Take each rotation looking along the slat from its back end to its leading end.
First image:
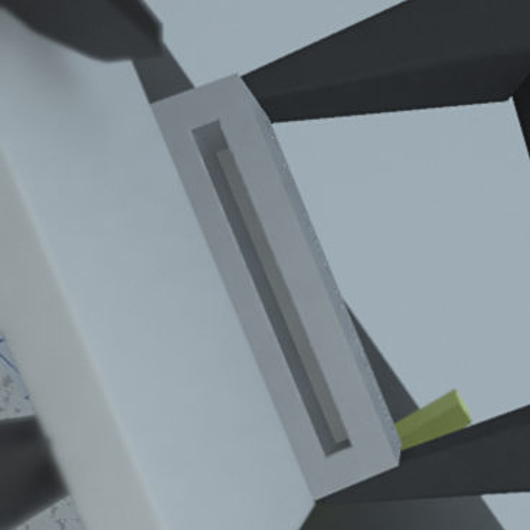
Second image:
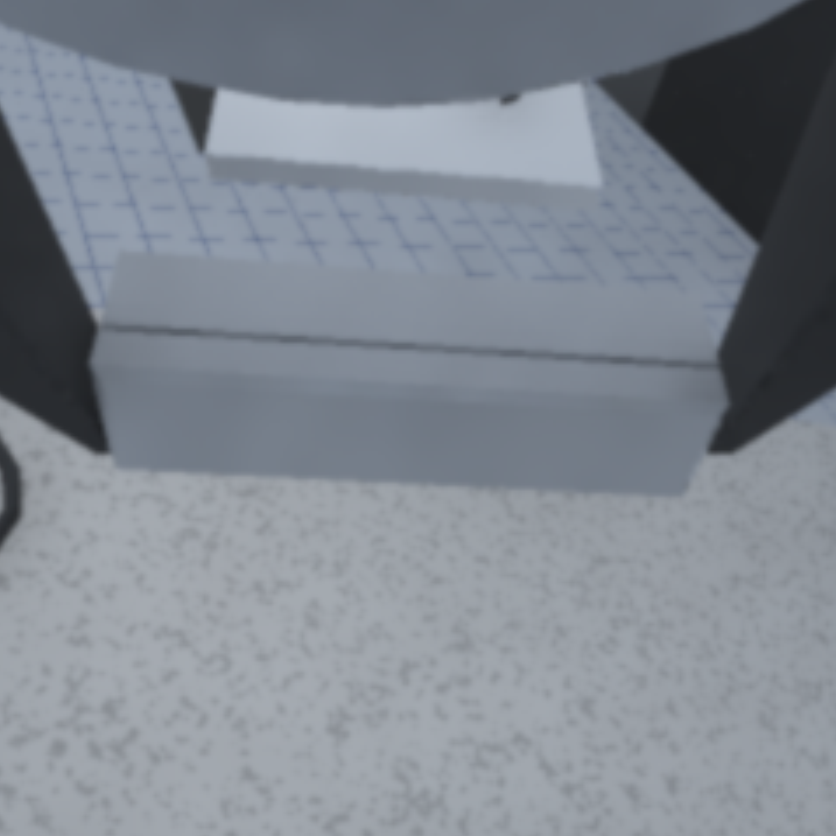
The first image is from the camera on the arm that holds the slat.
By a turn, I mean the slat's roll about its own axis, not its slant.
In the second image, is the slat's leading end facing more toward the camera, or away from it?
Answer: toward
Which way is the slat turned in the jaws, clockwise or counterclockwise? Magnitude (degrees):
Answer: 22 degrees counterclockwise
